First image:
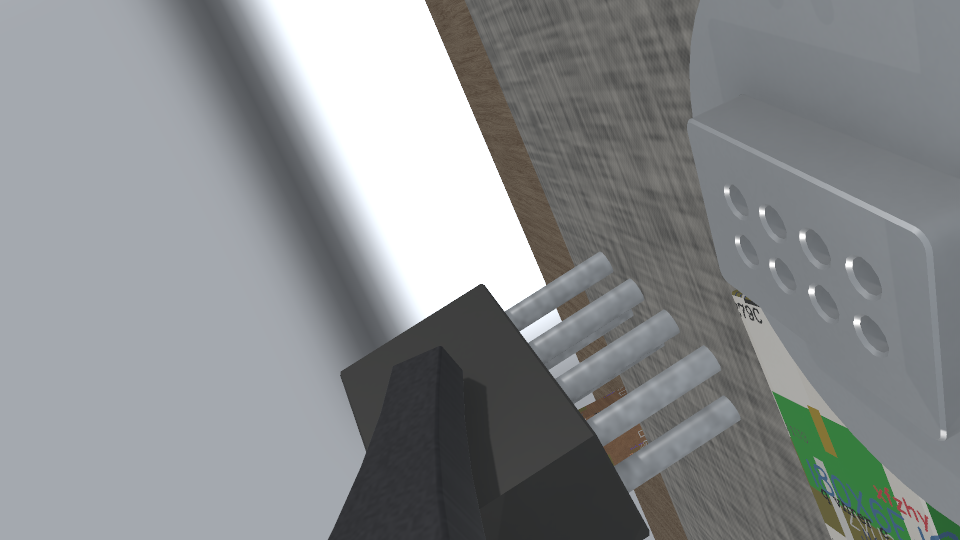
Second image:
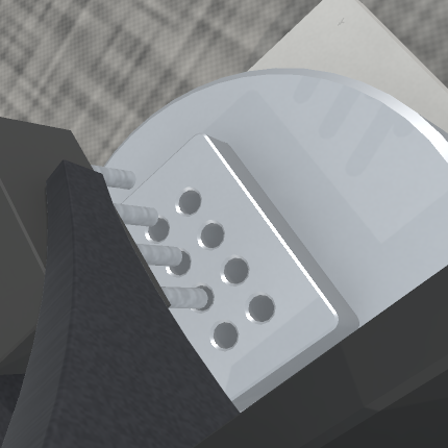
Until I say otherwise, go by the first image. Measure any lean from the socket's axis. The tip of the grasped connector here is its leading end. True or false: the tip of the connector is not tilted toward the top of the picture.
False
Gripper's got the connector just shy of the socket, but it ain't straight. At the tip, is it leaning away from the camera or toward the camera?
Toward
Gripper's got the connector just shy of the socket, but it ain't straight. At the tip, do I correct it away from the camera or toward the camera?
Away
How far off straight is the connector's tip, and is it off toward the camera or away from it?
3°, toward the camera
